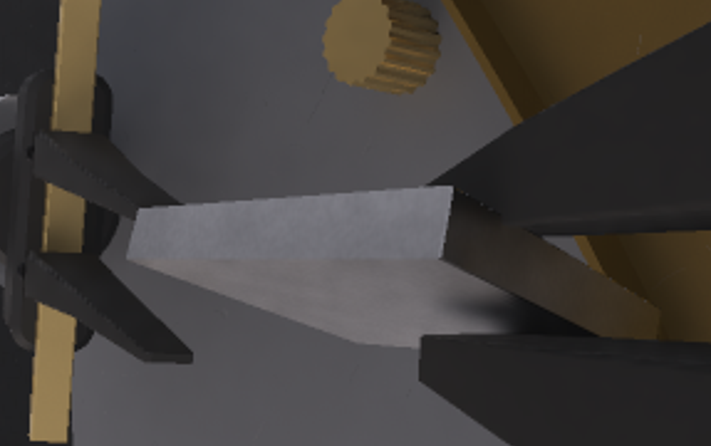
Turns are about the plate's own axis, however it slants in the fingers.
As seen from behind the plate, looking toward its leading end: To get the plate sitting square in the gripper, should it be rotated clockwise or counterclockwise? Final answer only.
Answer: Counterclockwise
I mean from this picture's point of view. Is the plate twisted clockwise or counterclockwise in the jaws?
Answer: Clockwise
